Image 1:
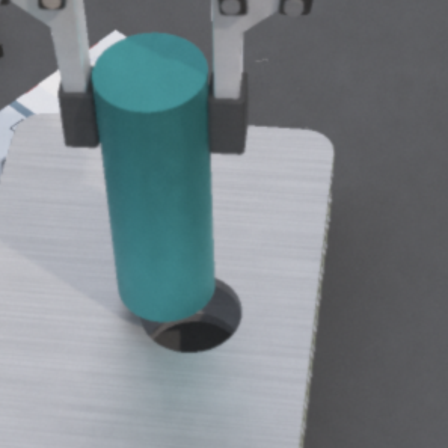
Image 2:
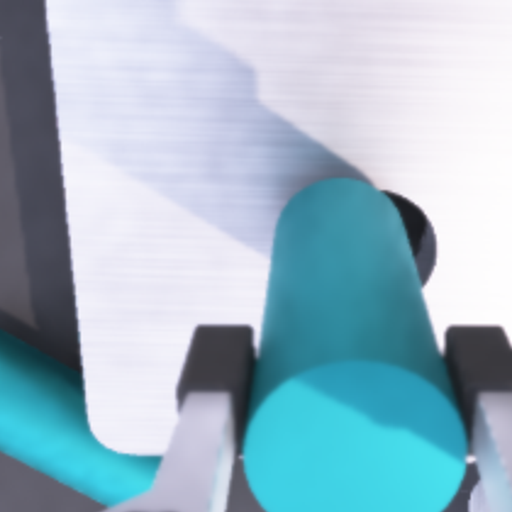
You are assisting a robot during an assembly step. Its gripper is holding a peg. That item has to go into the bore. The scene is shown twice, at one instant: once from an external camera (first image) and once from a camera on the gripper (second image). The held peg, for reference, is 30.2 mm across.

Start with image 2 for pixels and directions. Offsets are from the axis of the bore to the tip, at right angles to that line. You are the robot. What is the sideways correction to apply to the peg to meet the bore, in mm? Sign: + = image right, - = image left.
+7.2 mm
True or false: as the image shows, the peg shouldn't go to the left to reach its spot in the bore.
True
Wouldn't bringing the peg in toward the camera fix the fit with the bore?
No
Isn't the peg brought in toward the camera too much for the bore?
Yes
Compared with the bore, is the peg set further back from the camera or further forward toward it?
Further forward
